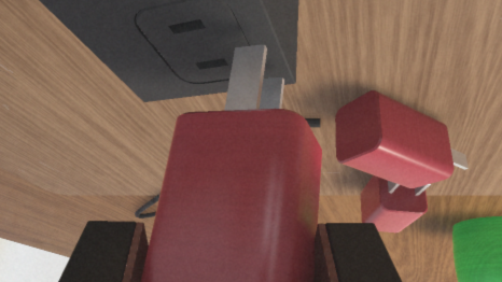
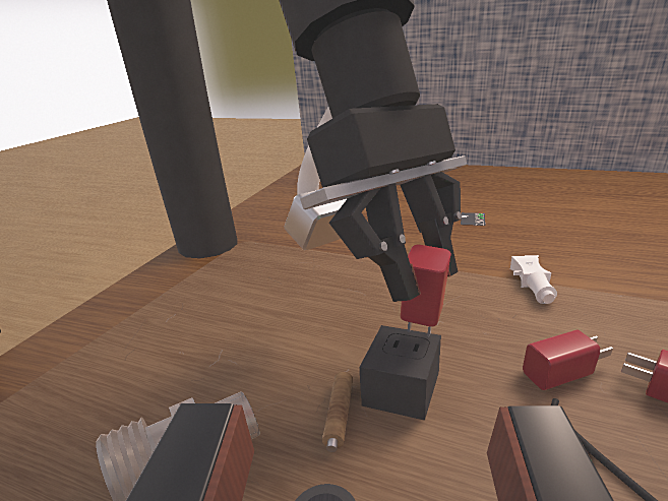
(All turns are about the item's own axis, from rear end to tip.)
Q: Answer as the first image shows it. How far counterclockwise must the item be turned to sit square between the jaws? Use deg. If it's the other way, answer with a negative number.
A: -23

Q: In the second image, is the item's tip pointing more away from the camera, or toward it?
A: away

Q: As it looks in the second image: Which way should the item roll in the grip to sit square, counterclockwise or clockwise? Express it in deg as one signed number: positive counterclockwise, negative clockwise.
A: -23
